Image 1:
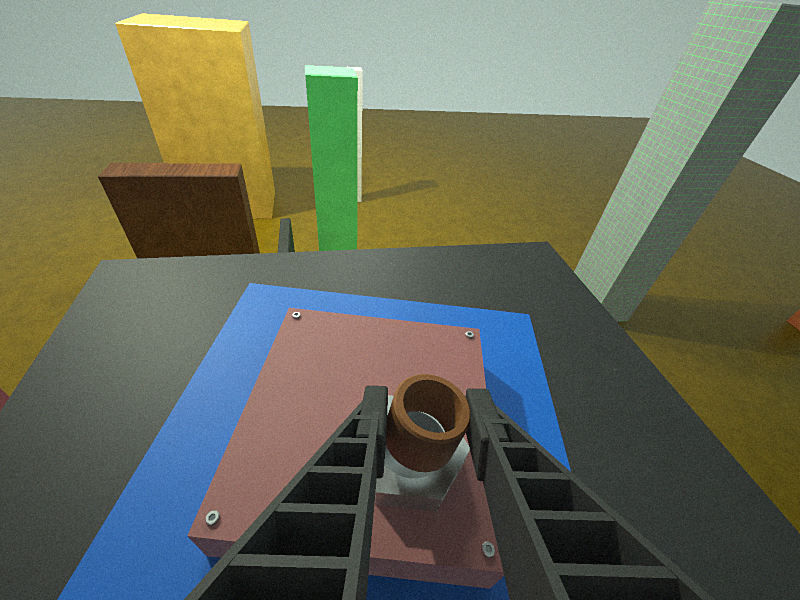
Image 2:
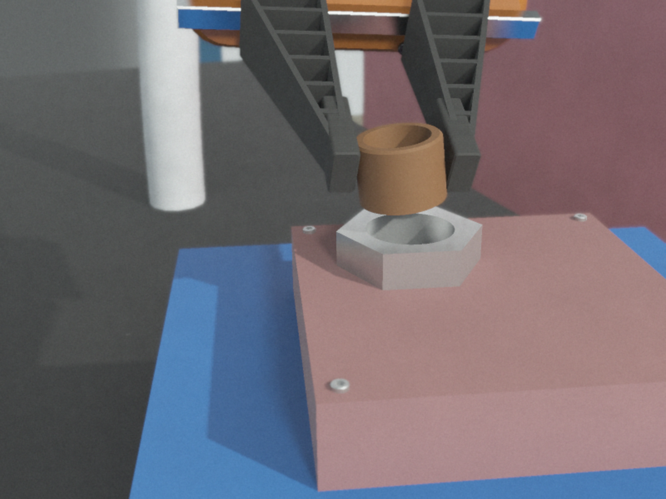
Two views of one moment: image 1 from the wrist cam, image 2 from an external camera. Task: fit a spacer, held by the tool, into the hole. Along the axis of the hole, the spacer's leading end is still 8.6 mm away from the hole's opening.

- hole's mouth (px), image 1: (411, 442)
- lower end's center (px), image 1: (419, 435)
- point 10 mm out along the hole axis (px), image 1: (414, 427)
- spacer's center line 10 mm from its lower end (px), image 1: (426, 419)
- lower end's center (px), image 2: (402, 197)
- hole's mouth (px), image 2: (409, 228)
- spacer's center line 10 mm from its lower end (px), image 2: (399, 163)
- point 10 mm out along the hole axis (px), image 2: (410, 194)
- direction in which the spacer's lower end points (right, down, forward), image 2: [0.12, 0.89, 0.44]
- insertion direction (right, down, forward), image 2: [0.01, 0.93, 0.38]
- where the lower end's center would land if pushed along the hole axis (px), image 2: (402, 225)
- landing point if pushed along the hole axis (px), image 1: (416, 447)
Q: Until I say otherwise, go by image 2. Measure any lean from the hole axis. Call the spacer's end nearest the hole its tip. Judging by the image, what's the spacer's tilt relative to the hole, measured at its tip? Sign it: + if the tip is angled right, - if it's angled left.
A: 6°
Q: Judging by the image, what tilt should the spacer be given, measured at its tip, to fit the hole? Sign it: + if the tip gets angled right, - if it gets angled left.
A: -6°
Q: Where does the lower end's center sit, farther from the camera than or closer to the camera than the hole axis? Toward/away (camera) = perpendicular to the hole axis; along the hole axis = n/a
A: farther
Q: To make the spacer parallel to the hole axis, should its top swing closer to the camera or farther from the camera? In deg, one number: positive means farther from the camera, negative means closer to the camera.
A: 4
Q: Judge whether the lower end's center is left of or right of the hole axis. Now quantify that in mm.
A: 2.2 mm left
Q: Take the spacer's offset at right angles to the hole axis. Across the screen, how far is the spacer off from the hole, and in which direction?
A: 2.2 mm to the left
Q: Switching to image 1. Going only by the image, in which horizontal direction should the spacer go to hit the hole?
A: Leftward
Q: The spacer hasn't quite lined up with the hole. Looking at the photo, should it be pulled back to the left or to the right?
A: It should be pulled back to the left.
